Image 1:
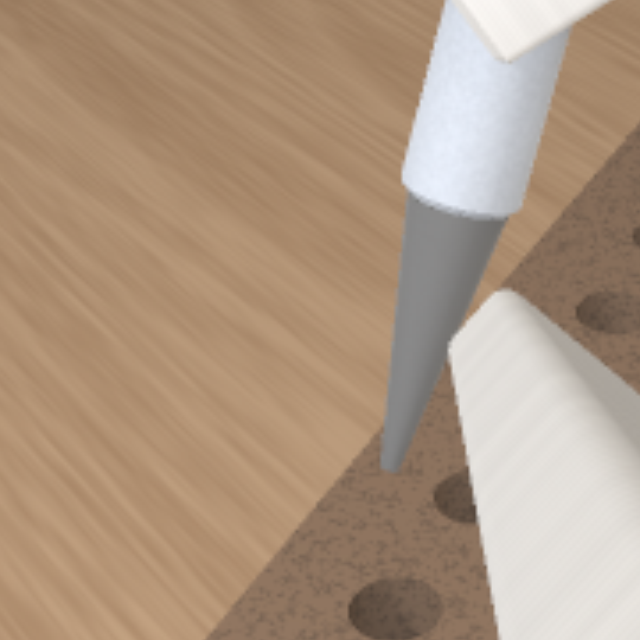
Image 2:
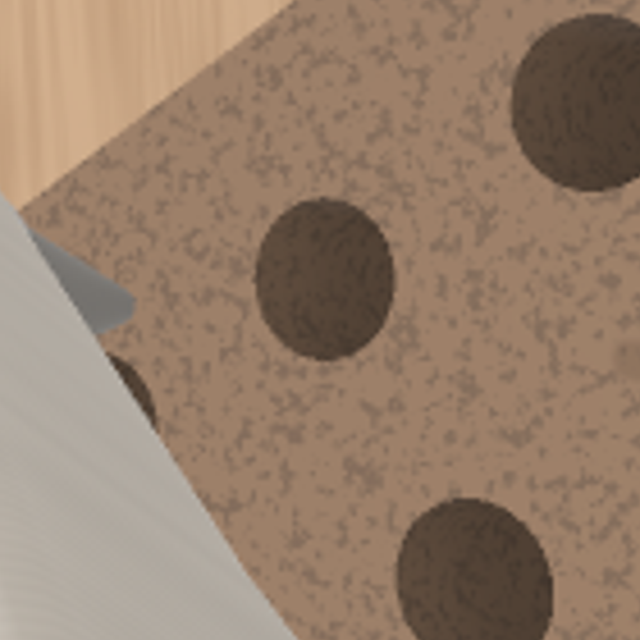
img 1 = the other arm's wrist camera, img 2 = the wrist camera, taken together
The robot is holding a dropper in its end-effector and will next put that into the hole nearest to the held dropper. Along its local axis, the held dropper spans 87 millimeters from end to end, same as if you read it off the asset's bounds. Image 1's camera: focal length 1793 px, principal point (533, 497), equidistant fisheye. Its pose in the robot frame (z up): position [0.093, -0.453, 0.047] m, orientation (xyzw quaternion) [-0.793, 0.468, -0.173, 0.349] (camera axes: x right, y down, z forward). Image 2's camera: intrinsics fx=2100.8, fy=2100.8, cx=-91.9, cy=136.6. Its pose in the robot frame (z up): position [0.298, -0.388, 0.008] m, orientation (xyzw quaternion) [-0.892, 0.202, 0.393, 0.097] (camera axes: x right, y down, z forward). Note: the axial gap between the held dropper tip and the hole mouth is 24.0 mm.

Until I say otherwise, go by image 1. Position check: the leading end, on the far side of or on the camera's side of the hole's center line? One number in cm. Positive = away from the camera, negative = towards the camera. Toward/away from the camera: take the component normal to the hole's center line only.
-0.18
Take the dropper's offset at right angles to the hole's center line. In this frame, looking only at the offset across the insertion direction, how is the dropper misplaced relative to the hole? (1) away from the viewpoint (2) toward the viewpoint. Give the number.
2
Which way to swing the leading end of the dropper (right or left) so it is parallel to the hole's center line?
right
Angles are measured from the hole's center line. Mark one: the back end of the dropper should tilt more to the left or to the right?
left
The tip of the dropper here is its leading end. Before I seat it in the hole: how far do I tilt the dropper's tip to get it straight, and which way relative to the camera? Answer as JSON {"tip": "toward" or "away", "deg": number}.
{"tip": "away", "deg": 12}
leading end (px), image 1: (389, 467)
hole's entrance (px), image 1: (395, 608)
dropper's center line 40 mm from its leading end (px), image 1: (474, 141)
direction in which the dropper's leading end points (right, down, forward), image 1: [-0.26, 0.87, 0.43]
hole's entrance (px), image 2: (323, 279)
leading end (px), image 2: (118, 305)
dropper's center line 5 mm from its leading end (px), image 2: (94, 304)
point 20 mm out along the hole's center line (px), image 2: (158, 275)
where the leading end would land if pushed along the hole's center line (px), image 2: (321, 306)
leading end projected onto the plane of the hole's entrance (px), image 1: (403, 618)
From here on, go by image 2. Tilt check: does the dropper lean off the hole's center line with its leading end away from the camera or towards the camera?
away
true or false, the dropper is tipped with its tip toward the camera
false
